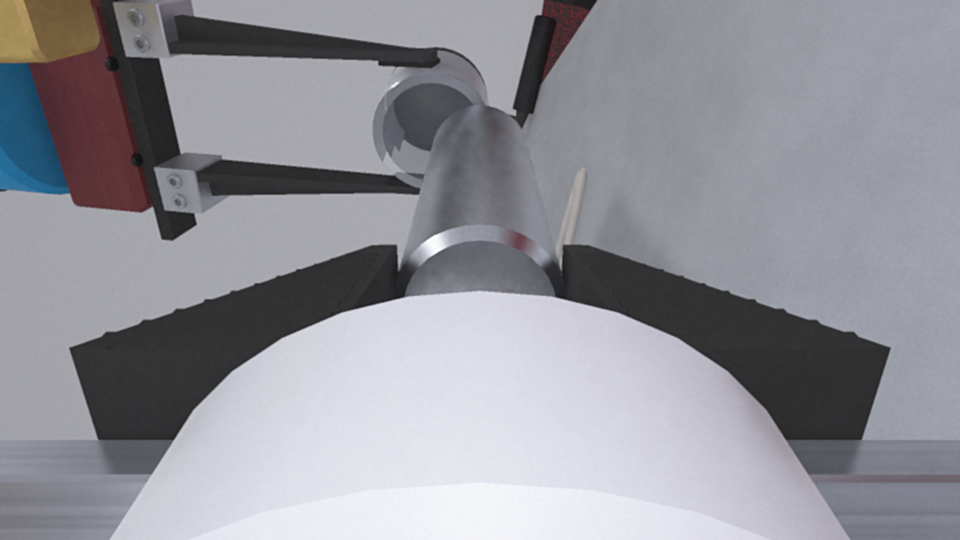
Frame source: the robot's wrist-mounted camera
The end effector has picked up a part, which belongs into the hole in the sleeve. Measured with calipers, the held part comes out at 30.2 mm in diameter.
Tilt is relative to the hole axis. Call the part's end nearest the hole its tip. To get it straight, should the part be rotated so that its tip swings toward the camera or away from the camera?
Toward the camera
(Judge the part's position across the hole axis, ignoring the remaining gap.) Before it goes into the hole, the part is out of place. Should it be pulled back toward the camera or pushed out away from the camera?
Pulled back
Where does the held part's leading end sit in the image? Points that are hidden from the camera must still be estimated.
(479, 151)
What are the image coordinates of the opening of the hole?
(432, 133)
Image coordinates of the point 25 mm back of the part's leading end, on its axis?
(479, 174)
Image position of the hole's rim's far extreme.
(433, 181)
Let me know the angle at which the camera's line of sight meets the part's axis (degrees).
15°
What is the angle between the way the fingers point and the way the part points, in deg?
0°
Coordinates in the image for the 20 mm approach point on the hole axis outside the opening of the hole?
(430, 153)
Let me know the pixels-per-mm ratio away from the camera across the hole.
3.1
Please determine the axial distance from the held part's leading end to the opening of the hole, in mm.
2.3 mm
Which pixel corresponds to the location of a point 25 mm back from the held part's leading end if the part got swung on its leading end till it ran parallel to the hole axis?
(482, 179)
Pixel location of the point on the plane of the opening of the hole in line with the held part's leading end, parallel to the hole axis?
(479, 149)
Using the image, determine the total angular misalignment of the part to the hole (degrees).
3°
